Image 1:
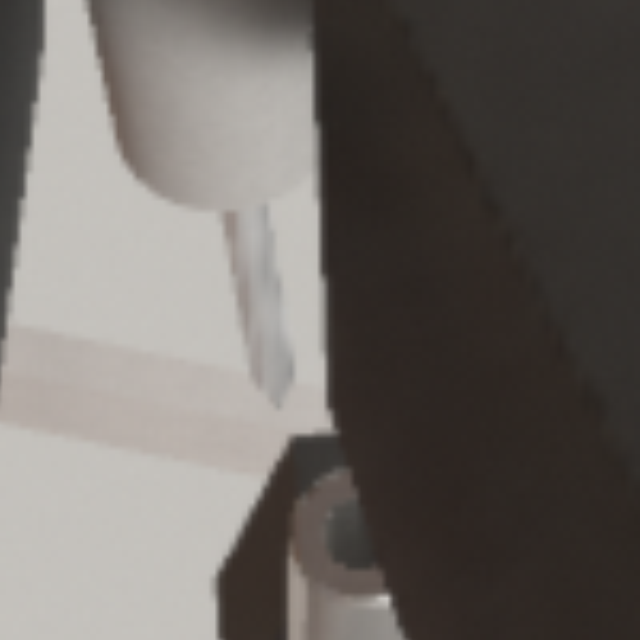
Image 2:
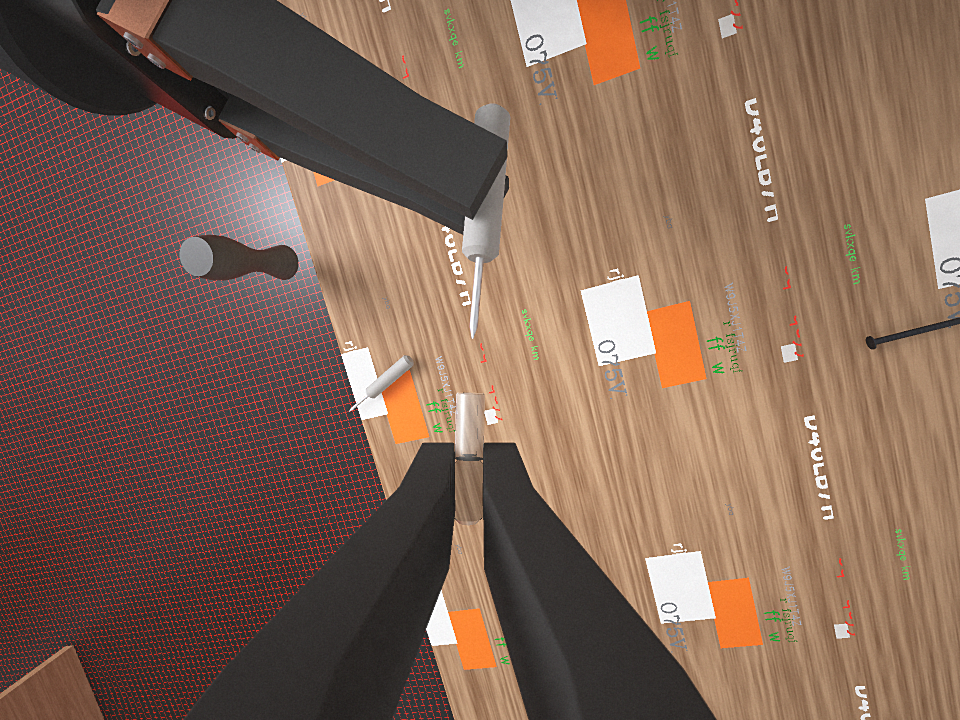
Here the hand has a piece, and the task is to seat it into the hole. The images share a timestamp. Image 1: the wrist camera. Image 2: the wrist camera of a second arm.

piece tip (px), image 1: (279, 406)
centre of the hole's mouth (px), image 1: (360, 533)
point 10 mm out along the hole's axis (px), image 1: (364, 452)
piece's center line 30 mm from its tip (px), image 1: (222, 77)
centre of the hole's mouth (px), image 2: (470, 392)
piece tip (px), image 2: (472, 339)
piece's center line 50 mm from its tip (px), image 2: (486, 185)
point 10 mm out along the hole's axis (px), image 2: (471, 358)
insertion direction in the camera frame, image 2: [-0.02, 1.00, -0.05]
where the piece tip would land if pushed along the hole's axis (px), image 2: (471, 392)
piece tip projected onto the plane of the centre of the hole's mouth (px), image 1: (277, 539)
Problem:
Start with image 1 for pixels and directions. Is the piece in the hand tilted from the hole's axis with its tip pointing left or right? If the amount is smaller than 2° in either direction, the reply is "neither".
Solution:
right
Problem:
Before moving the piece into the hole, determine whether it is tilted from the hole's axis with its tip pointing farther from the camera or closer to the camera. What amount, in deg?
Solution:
closer, 3°
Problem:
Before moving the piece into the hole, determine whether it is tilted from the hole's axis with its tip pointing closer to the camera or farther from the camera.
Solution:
closer
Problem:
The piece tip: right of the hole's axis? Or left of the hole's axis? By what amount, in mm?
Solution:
left, 4.9 mm
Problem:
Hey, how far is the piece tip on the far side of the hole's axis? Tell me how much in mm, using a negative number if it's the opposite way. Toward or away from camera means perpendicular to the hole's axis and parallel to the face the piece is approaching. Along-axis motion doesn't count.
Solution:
-0.6
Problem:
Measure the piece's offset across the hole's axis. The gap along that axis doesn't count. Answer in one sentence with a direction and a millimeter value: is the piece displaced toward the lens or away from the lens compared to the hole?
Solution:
It is displaced 0.6 mm toward the lens.
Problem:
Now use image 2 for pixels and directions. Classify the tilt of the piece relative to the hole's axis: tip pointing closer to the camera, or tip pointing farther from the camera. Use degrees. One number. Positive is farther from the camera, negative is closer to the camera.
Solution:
-5
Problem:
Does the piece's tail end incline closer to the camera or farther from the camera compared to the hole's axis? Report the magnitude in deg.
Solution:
farther, 5°
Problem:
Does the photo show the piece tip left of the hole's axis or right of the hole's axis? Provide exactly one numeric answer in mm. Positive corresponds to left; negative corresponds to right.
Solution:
-0.2
